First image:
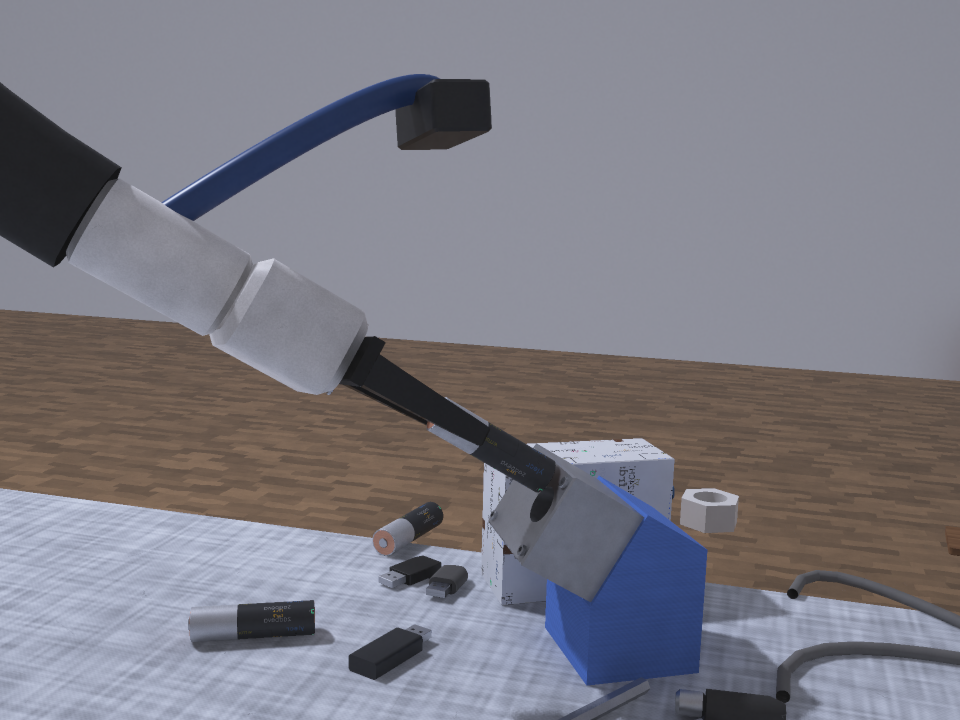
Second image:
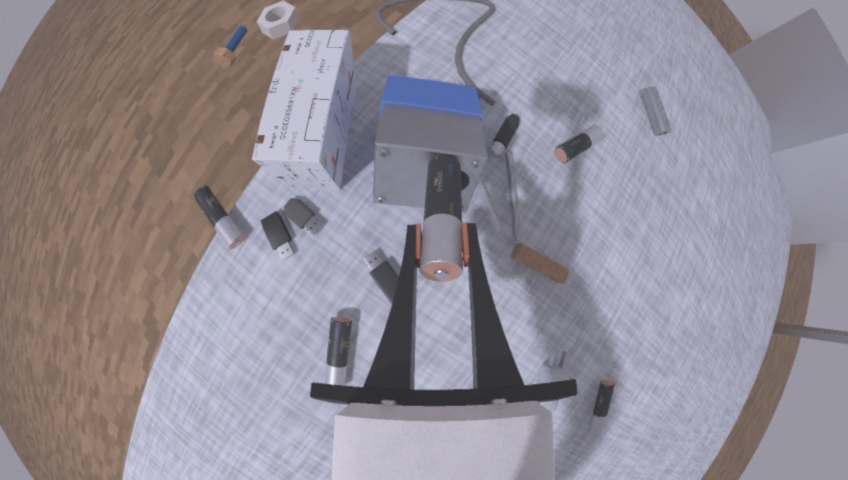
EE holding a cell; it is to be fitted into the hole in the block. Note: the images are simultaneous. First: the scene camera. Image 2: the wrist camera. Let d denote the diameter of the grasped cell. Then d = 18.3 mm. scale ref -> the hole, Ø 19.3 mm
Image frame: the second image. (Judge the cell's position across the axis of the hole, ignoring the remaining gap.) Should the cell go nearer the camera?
No
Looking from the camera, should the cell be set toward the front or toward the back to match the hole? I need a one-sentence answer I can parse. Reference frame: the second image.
It should be set toward the back.
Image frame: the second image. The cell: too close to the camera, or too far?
Too close
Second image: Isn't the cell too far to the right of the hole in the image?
No
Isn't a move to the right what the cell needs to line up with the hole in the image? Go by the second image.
Yes
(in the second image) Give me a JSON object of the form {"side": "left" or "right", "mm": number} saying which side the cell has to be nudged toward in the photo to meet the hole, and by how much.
{"side": "right", "mm": 5}
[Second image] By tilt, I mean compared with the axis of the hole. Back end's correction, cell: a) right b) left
a
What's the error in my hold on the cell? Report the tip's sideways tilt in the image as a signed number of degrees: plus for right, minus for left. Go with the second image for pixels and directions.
3°
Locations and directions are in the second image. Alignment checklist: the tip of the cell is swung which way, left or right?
right
